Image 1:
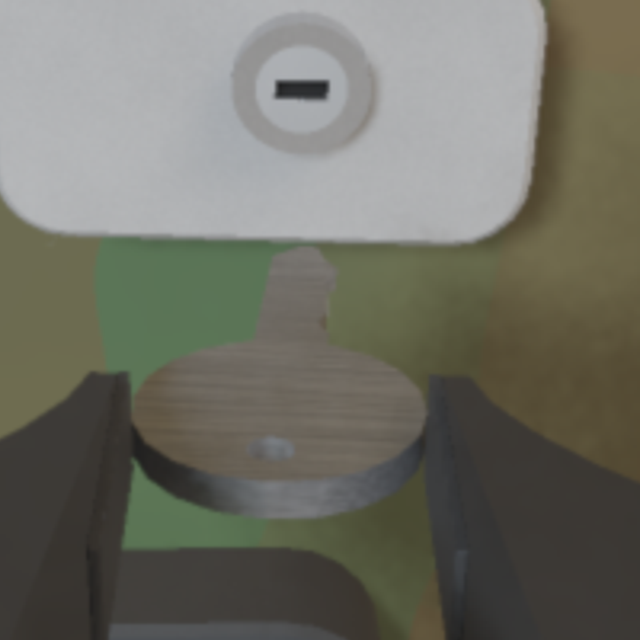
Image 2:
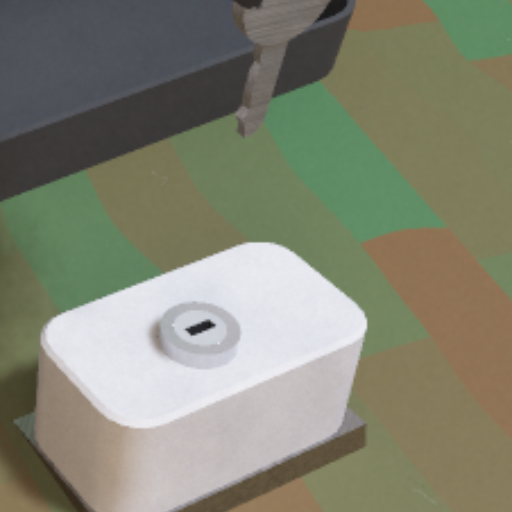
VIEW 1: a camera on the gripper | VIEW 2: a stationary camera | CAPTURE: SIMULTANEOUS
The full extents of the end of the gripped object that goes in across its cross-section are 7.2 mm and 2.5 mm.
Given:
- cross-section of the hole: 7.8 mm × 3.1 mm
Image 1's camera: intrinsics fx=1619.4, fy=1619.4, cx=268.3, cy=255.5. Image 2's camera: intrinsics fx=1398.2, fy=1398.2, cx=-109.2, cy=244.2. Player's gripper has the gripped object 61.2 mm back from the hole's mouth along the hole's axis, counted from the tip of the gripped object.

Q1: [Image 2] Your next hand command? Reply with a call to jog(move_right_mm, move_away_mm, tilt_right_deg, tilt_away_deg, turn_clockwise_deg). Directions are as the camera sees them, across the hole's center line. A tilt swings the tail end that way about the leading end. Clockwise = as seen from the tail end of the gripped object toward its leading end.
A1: jog(-2.8, 3.1, -6, -1, 1)
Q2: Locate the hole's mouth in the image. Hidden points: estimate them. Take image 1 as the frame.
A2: (301, 89)
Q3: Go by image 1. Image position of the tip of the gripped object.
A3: (308, 257)
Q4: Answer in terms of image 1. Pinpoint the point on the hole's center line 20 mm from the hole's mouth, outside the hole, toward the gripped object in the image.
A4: (302, 144)
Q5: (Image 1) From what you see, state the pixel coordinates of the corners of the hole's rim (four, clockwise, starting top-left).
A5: (274, 79), (329, 80), (328, 100), (274, 99)
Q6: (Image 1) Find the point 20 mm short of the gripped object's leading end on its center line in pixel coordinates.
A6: (293, 338)
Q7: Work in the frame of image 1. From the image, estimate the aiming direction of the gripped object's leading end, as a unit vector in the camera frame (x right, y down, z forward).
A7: [0.09, -0.39, 0.92]
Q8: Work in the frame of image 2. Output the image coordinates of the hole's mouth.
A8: (200, 327)
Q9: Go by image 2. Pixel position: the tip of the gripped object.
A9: (244, 133)
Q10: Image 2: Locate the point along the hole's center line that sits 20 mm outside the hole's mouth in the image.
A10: (210, 266)
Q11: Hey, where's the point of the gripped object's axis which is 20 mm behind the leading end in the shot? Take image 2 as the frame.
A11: (267, 56)
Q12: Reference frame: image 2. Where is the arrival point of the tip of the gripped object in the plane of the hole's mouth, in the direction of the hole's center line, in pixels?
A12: (210, 337)
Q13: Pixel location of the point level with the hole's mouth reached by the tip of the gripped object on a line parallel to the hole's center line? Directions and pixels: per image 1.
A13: (303, 62)
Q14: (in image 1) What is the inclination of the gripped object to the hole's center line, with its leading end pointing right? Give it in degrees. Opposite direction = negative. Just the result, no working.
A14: 5
